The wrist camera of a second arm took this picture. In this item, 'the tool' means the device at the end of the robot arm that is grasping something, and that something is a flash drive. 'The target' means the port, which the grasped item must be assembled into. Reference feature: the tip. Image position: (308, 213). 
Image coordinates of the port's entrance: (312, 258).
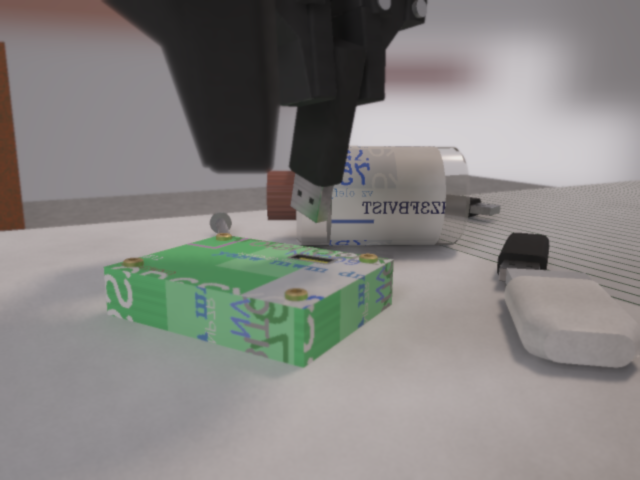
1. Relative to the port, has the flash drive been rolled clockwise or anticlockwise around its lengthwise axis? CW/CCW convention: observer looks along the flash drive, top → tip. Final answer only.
clockwise

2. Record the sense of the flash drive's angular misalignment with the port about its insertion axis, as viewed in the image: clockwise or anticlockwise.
clockwise

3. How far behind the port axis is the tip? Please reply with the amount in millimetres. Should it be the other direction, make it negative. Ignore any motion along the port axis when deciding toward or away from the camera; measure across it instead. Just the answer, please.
2.8

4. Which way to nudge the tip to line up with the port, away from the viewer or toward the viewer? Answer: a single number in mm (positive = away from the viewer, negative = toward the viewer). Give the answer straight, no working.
-2.8

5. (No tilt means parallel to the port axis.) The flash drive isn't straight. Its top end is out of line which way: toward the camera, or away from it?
toward

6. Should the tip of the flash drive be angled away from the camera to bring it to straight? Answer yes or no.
no

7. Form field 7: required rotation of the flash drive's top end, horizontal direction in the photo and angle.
Left, 8.3°

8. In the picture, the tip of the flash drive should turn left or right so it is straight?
right
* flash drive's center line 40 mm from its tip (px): (331, 74)
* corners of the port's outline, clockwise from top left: (289, 257), (298, 254), (334, 259), (326, 263)
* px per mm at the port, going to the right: 3.4
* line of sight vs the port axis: 75.3°
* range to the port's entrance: 16.2 cm
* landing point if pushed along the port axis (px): (308, 256)
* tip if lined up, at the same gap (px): (312, 215)
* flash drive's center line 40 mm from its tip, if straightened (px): (309, 69)
